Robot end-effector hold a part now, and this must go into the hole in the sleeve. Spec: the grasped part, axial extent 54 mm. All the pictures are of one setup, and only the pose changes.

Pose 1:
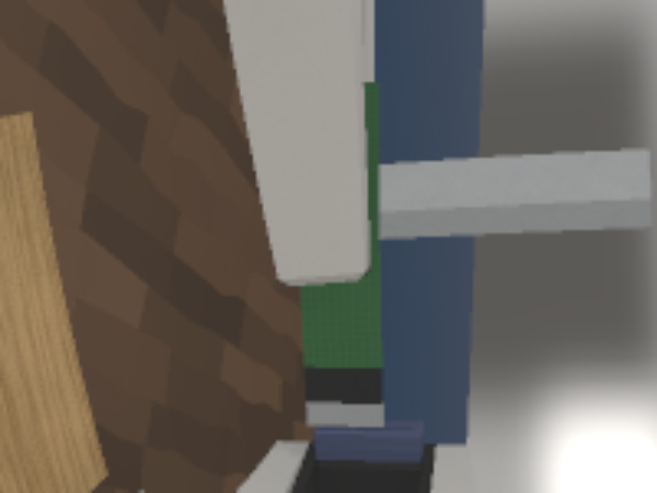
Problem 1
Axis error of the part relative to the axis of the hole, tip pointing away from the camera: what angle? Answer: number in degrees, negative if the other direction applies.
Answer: +2
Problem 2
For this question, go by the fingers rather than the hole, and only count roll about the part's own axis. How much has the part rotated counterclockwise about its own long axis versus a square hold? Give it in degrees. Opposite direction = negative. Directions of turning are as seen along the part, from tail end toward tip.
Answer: 0

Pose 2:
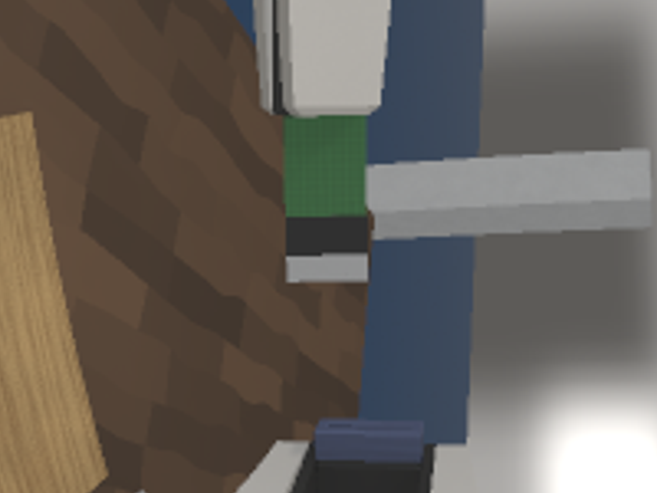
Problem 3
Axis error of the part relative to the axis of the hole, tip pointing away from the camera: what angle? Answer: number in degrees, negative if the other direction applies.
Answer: 0
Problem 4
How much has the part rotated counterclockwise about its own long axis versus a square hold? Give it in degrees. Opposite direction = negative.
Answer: -19

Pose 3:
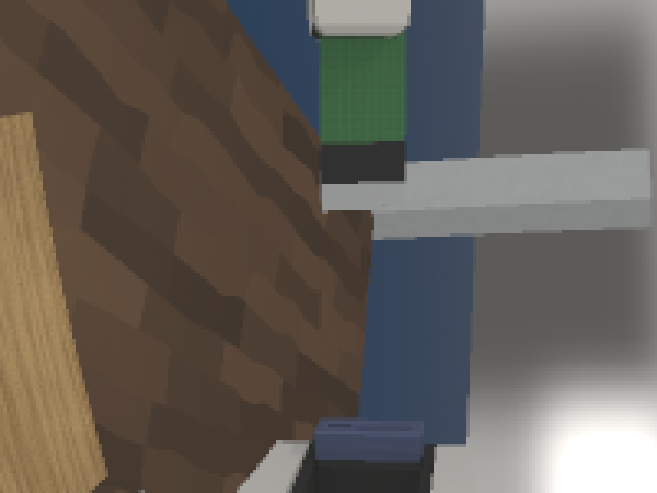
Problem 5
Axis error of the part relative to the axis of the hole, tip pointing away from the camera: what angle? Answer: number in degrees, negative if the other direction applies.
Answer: 0

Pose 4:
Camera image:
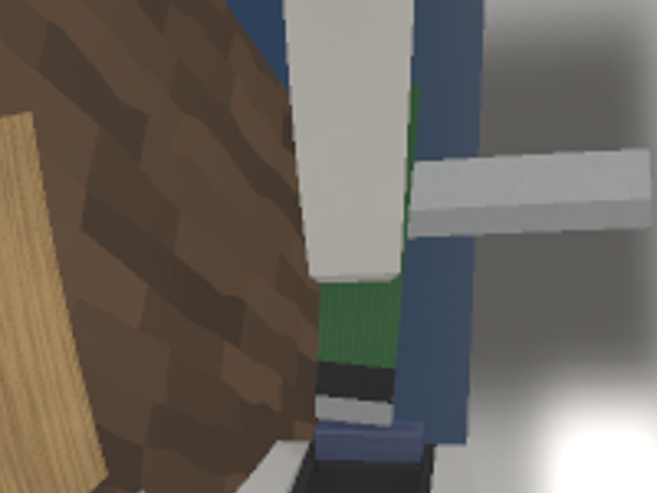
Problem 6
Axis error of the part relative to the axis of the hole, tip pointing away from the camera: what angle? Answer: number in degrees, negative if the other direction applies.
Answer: +5
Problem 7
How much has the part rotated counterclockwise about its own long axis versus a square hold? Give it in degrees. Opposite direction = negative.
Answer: -8

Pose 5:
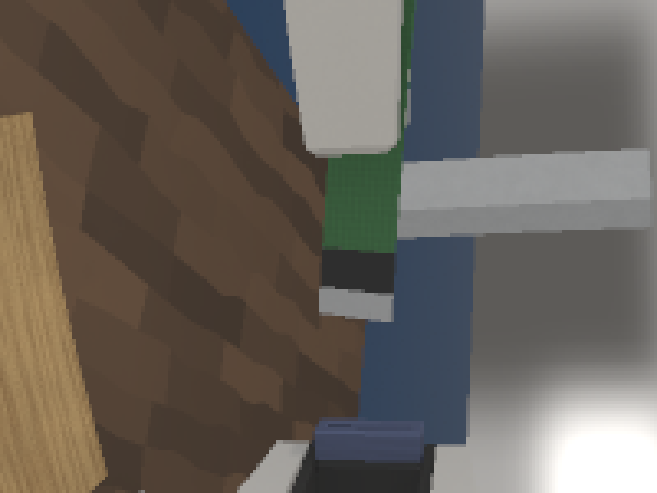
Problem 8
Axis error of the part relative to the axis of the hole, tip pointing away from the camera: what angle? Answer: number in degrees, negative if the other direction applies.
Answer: -8
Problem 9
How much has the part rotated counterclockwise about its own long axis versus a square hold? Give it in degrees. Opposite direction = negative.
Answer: -24

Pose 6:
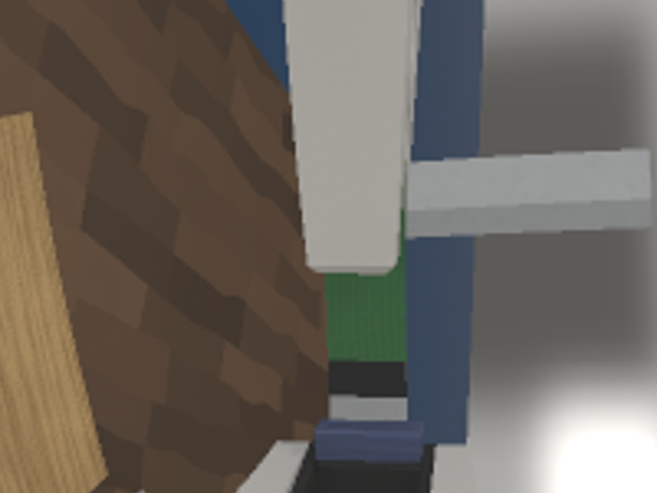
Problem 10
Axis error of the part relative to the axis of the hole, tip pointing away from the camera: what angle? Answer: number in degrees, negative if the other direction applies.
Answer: 0
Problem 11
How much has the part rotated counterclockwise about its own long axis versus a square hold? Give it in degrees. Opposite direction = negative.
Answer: 0
